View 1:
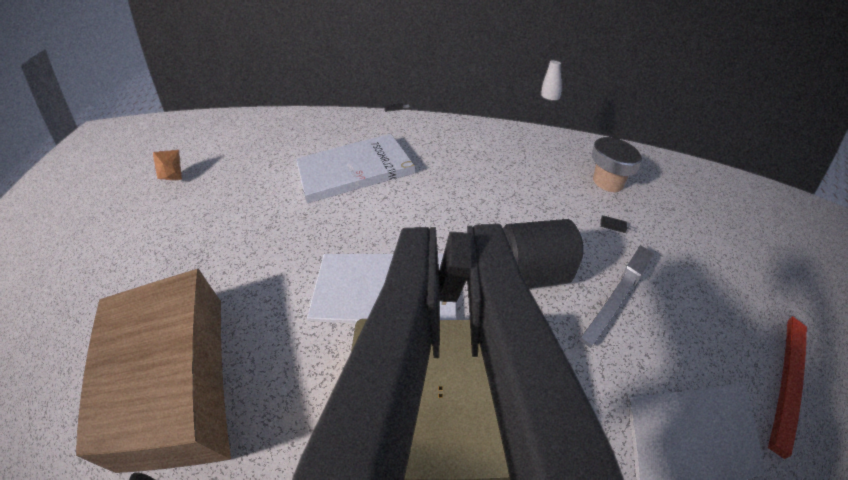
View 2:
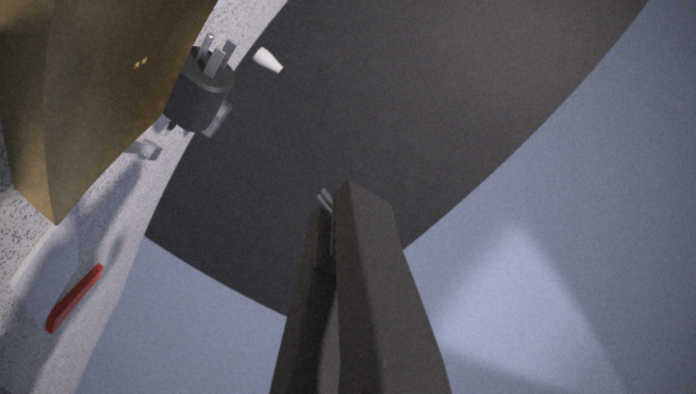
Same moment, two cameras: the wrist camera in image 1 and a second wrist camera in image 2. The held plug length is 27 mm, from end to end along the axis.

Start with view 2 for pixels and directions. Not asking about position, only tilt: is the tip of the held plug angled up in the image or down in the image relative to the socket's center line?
up
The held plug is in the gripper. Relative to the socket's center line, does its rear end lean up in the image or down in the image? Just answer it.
down
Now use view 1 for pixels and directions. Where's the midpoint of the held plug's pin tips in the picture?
(443, 297)
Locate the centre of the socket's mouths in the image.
(440, 391)
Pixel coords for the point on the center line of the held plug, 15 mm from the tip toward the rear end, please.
(452, 273)
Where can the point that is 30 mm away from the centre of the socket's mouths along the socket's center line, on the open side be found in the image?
(441, 361)
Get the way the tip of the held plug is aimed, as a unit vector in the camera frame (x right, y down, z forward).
[-0.06, 0.50, 0.86]
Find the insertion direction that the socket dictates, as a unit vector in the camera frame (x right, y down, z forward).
[0.05, 0.71, 0.71]
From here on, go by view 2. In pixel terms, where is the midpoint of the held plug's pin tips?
(320, 192)
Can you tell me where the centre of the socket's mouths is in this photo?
(140, 63)
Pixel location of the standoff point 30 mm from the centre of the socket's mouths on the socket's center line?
(216, 118)
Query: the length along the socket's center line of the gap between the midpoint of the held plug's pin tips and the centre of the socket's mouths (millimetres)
68.9
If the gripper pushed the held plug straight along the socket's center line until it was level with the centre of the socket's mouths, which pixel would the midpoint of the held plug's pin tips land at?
(140, 62)
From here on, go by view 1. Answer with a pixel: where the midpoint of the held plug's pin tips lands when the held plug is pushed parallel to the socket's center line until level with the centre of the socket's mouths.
(440, 391)
